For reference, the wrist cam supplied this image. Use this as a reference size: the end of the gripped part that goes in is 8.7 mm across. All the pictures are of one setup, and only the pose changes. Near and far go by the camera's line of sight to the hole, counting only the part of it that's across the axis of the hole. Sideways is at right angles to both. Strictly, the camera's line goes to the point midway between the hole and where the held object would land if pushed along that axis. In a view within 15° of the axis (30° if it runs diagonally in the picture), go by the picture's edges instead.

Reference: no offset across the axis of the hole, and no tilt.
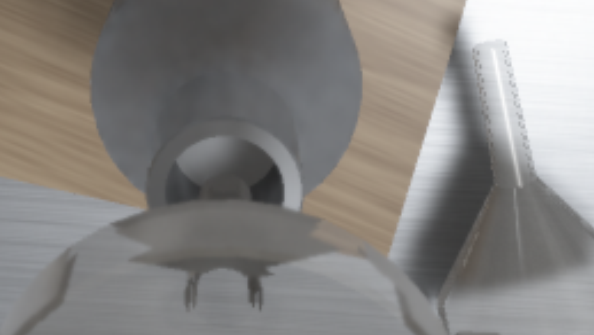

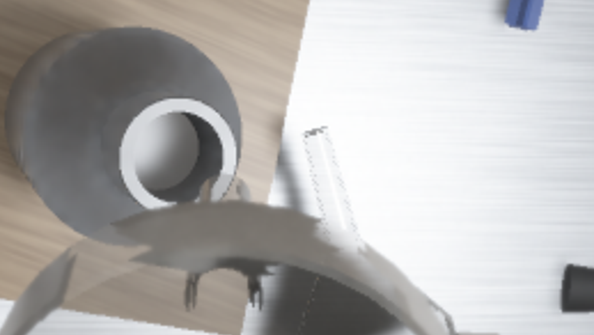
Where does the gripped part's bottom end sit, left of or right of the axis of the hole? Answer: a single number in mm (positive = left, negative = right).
4

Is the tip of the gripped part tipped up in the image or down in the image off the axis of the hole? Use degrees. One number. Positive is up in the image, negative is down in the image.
14

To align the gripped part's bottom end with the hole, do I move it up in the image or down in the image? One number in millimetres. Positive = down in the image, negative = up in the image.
-1

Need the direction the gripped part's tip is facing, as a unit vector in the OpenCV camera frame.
[0.01, -0.32, 0.95]

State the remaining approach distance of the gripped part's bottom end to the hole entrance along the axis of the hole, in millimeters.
Unclear from nearly end-on: about 34 to 57 mm. A side view would settle it.

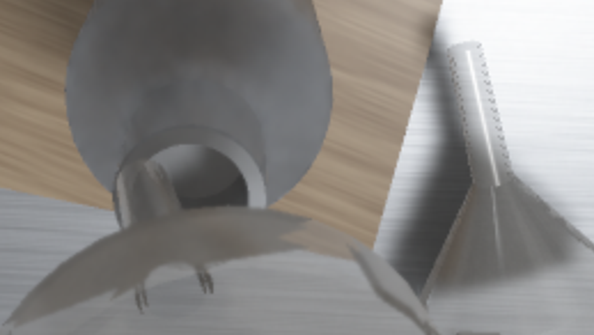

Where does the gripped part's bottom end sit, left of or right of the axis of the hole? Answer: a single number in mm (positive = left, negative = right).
7

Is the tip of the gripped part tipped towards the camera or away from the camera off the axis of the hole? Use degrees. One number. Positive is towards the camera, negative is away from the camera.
1

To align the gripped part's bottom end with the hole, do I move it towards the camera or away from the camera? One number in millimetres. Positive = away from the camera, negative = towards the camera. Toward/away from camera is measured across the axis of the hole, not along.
3

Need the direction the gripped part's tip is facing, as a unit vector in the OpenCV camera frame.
[-0.16, -0.35, 0.92]

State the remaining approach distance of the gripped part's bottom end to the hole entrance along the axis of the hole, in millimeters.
5 mm

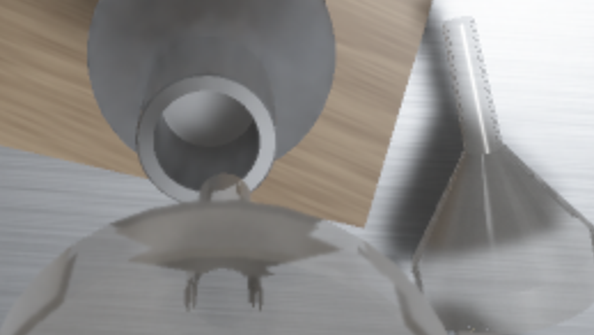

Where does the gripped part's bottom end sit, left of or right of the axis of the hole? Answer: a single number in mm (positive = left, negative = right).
-3

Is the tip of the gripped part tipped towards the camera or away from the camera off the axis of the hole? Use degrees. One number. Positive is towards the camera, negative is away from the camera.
0

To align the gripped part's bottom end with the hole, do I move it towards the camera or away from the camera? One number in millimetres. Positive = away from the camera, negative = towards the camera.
0

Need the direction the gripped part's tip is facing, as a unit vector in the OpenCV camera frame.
[0.01, -0.32, 0.95]

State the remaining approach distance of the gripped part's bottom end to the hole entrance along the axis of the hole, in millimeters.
23 mm

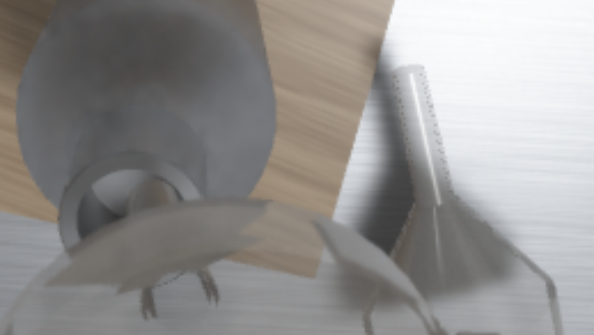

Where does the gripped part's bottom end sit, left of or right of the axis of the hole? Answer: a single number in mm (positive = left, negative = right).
-2

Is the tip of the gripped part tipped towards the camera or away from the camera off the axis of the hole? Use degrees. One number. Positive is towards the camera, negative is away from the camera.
-2

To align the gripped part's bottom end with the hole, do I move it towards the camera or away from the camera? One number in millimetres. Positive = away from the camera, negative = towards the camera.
7

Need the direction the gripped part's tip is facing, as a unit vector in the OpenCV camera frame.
[-0.14, -0.30, 0.94]

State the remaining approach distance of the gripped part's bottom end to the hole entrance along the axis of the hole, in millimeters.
10 mm

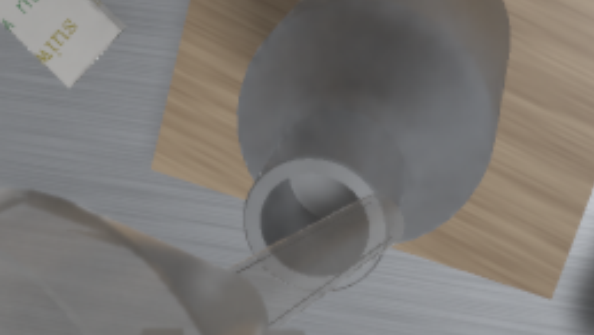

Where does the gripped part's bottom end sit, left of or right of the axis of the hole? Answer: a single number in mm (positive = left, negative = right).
-8

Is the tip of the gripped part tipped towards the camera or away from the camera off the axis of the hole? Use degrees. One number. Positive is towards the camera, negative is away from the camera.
9

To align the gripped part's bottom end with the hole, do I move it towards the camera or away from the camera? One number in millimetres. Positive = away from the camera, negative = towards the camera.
14

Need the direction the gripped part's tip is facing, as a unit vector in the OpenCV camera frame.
[0.61, -0.27, 0.75]

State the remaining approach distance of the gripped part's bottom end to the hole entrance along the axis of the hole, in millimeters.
21 mm

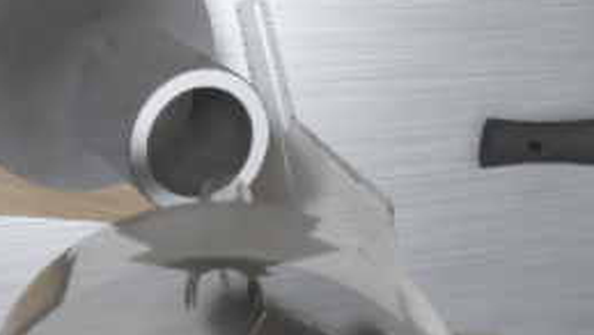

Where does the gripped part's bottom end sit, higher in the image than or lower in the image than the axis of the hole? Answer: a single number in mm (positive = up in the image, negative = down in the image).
-4

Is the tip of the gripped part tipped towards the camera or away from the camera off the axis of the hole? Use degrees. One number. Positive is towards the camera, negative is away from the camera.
-19

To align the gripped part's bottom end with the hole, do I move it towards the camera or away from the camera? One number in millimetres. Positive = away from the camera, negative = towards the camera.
-3

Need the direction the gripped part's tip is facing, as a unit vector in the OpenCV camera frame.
[0.01, -0.32, 0.95]

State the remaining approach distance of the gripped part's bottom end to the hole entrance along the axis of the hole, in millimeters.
8 mm

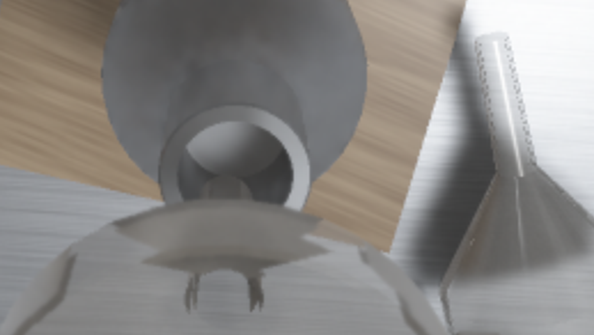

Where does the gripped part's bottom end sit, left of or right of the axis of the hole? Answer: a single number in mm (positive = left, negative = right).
1

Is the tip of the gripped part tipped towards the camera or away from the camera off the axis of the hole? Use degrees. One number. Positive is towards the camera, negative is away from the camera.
0

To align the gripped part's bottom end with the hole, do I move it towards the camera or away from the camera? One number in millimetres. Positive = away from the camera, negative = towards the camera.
-1

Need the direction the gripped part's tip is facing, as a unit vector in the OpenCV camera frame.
[0.02, -0.31, 0.95]

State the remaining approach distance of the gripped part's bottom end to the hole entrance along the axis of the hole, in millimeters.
7 mm
